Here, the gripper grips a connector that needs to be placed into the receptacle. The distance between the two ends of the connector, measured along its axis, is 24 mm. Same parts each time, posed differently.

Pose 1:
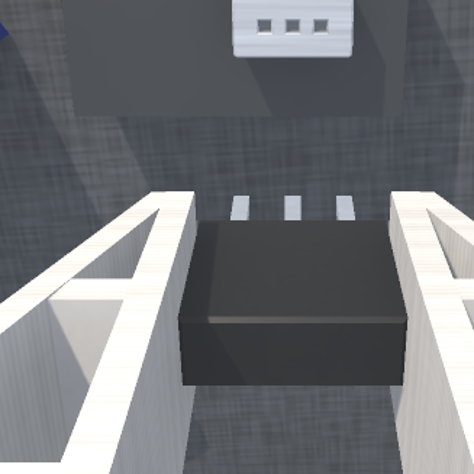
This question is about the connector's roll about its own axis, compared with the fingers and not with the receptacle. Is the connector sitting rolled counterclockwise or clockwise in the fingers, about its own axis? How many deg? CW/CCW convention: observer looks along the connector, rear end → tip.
0°
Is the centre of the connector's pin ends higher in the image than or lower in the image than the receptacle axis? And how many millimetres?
0.0 mm
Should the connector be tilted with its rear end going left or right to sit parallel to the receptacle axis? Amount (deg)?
0°
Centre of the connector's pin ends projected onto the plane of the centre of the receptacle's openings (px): (292, 26)

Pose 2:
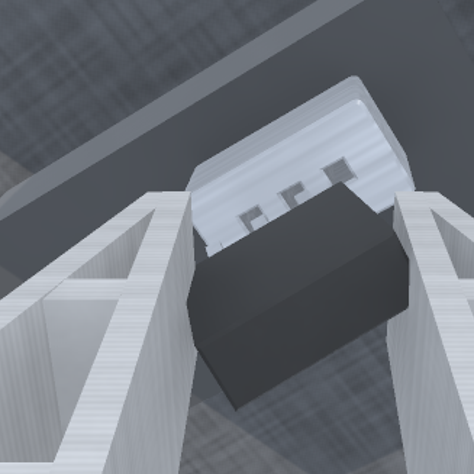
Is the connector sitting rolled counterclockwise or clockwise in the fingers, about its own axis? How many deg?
28° counterclockwise
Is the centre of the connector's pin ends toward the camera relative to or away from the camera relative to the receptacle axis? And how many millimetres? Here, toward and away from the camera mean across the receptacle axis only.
2.5 mm away
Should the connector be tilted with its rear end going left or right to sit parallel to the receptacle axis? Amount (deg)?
13° left
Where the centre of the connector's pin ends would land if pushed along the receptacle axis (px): (261, 215)

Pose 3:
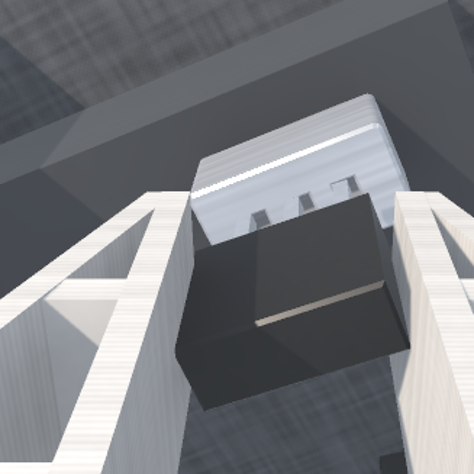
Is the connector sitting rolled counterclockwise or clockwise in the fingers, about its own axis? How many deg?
21° counterclockwise
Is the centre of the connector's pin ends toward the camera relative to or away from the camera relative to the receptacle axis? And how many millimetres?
2.3 mm toward
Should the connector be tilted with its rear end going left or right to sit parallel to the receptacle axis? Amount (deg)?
0°
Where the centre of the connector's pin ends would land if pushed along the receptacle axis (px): (294, 188)

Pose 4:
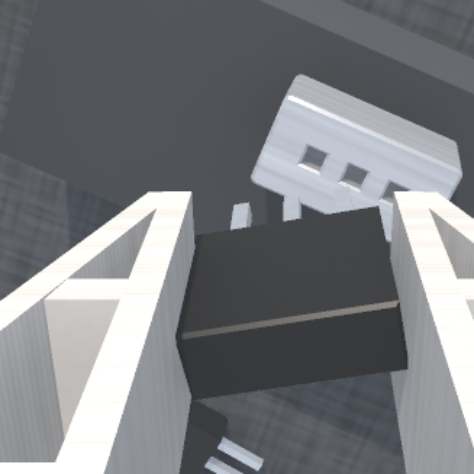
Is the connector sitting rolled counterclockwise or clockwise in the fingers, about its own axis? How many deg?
10° counterclockwise
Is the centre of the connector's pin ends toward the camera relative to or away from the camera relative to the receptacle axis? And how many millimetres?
0.8 mm toward
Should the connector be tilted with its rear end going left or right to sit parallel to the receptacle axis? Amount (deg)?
8° left
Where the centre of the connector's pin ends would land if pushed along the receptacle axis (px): (307, 159)

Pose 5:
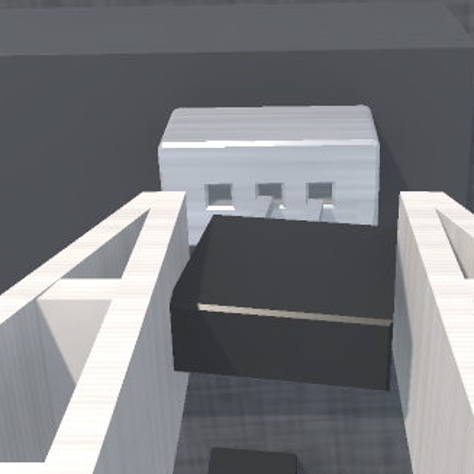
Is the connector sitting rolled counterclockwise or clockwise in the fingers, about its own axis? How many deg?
0°
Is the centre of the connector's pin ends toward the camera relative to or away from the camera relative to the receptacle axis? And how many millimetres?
0.6 mm away
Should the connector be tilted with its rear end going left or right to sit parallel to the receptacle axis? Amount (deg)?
8° right
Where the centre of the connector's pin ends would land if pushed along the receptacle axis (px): (315, 201)

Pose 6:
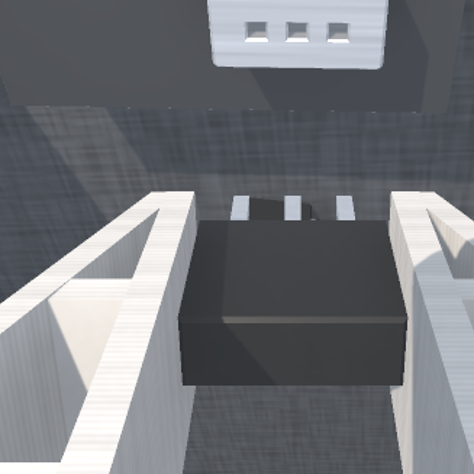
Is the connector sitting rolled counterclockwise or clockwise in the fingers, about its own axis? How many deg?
0°
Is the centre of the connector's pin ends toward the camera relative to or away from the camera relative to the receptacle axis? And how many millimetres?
1.6 mm away
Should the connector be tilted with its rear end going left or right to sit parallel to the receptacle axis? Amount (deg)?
1° left
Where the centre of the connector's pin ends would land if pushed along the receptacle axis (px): (300, 42)

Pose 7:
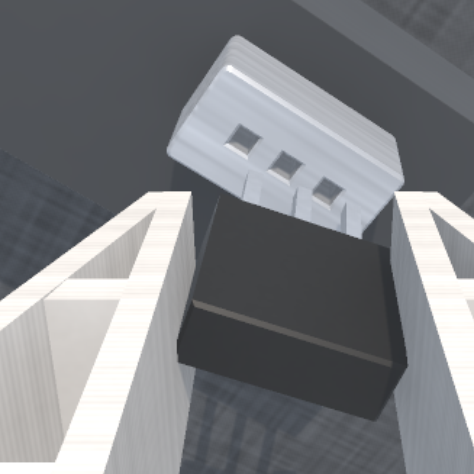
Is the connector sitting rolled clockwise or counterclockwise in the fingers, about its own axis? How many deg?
19° clockwise
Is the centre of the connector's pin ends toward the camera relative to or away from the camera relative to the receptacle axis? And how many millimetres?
1.7 mm away
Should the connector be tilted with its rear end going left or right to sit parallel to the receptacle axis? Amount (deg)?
2° right
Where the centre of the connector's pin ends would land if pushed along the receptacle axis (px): (303, 183)

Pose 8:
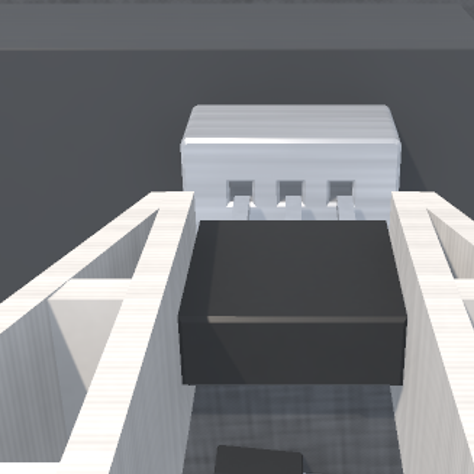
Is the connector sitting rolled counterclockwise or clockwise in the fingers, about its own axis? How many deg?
0°
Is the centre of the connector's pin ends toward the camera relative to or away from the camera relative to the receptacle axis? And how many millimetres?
0.3 mm away
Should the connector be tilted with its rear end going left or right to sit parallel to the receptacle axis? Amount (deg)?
0°
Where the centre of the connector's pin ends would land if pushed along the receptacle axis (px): (293, 196)
